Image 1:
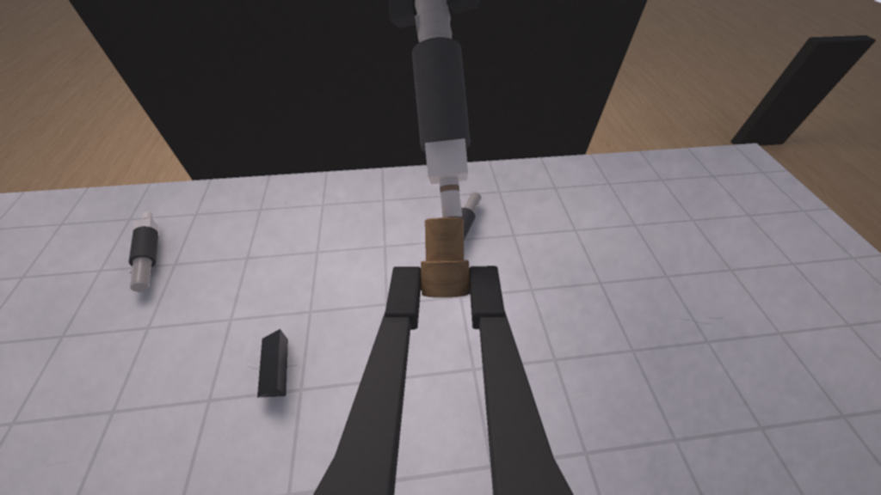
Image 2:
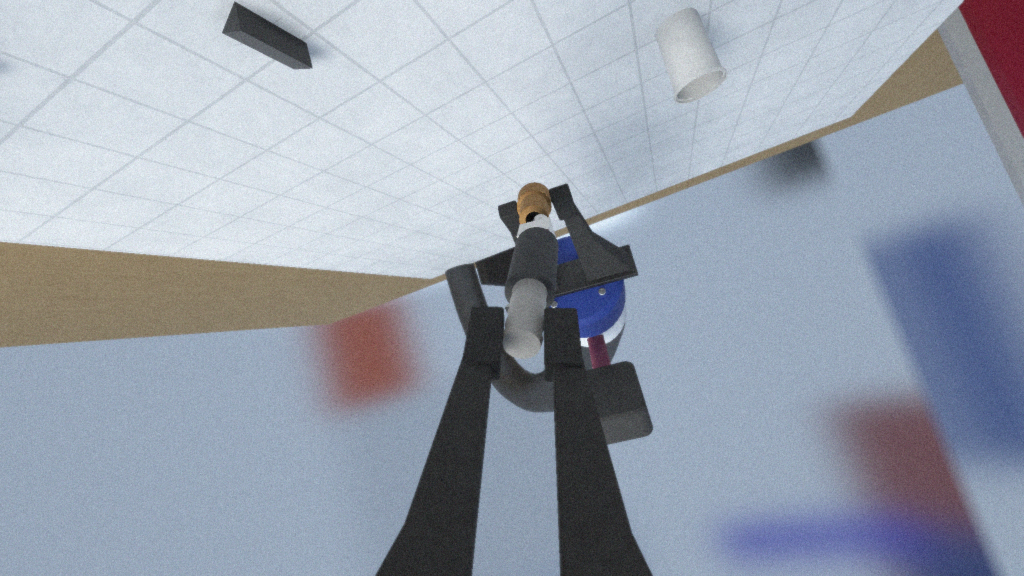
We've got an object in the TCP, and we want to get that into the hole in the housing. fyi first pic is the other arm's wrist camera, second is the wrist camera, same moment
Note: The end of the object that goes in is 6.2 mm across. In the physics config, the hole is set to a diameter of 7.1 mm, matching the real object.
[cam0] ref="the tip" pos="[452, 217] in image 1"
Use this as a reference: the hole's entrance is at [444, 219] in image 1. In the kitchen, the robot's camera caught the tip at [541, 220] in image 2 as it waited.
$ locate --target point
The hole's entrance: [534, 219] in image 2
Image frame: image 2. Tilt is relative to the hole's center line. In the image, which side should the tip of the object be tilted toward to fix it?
Left
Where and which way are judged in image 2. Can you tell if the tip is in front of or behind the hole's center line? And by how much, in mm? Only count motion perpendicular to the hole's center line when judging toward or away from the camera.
0 mm
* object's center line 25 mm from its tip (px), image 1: [444, 139]
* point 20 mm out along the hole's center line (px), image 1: [442, 156]
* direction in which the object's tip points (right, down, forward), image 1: [0.09, 1.00, -0.02]
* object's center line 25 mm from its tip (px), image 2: [536, 249]
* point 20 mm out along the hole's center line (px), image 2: [533, 241]
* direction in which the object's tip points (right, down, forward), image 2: [0.12, -0.55, 0.82]
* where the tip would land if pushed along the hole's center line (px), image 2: [541, 220]
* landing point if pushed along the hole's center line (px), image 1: [452, 218]
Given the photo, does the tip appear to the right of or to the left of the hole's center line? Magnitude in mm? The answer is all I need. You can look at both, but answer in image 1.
3 mm right
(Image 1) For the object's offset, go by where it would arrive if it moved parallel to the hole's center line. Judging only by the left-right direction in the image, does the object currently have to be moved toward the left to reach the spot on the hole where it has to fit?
Yes
